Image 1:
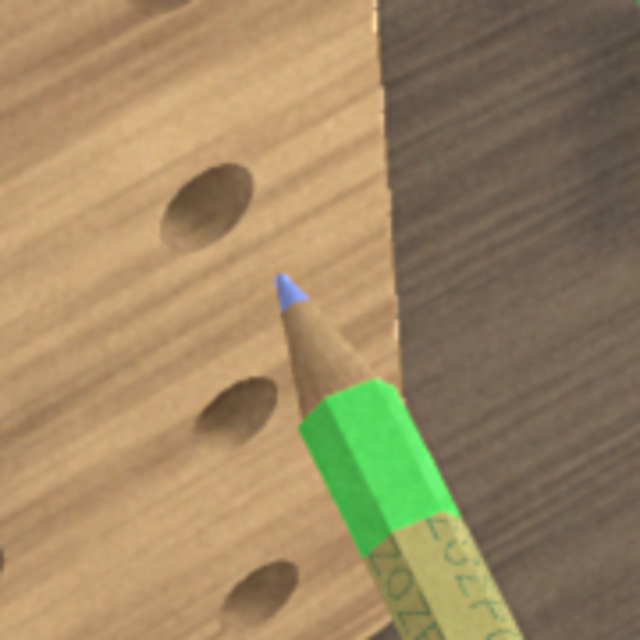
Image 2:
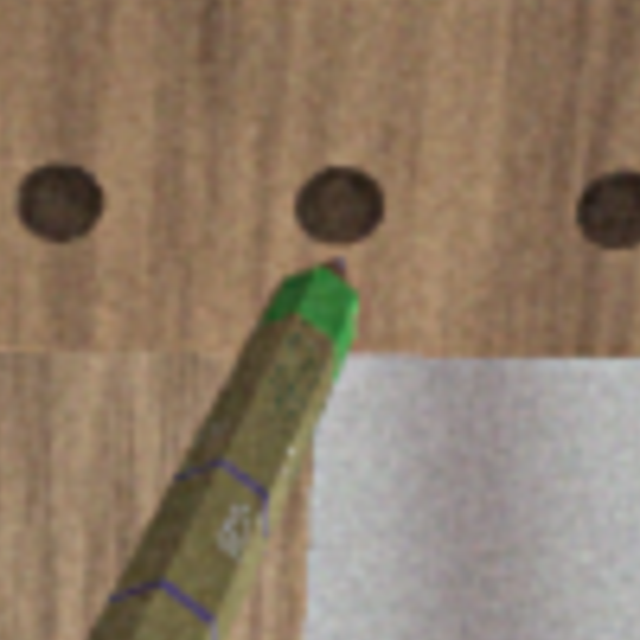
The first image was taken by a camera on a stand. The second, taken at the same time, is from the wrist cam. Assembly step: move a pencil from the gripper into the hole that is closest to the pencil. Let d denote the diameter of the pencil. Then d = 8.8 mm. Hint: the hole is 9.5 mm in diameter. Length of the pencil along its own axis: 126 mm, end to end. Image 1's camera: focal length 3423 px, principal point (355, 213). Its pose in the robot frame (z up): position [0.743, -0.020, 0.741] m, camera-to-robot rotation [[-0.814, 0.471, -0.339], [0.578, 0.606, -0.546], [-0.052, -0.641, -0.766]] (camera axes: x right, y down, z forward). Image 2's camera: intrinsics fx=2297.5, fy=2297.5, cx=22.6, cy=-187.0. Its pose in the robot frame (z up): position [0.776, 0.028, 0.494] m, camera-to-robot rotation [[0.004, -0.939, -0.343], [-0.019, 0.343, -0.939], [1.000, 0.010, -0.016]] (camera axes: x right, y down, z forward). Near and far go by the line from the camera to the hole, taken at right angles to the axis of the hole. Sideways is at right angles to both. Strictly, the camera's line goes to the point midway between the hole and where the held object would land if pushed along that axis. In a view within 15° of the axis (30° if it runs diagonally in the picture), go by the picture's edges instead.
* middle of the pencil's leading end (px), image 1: (279, 276)
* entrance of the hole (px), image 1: (207, 208)
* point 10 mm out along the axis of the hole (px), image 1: (274, 282)
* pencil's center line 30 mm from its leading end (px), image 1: (439, 592)
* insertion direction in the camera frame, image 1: [-0.58, -0.61, 0.55]
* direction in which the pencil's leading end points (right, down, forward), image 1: [-0.43, -0.83, 0.36]
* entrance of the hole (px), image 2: (339, 206)
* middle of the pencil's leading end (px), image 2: (339, 260)
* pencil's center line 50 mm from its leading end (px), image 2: (234, 480)
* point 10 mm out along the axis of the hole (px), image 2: (350, 256)
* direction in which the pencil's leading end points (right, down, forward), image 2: [0.30, -0.17, 0.94]
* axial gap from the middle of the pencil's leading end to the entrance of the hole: 8.9 mm
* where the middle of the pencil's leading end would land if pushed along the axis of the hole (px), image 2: (329, 215)
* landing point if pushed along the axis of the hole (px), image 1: (219, 210)

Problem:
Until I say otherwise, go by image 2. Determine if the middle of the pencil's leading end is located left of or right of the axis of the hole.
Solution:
left

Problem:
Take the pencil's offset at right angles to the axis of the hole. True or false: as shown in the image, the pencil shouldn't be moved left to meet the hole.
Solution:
True

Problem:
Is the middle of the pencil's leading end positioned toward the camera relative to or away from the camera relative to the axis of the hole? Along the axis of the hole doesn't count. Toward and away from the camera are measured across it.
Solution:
away

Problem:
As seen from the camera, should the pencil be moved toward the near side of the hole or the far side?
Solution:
near

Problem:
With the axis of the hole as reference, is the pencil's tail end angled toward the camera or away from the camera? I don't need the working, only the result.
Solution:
toward

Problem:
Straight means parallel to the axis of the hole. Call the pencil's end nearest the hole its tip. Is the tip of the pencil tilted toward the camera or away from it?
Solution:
away

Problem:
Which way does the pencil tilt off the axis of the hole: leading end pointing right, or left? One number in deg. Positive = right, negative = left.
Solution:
14

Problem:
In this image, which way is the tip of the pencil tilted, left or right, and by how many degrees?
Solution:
Right, 14 degrees
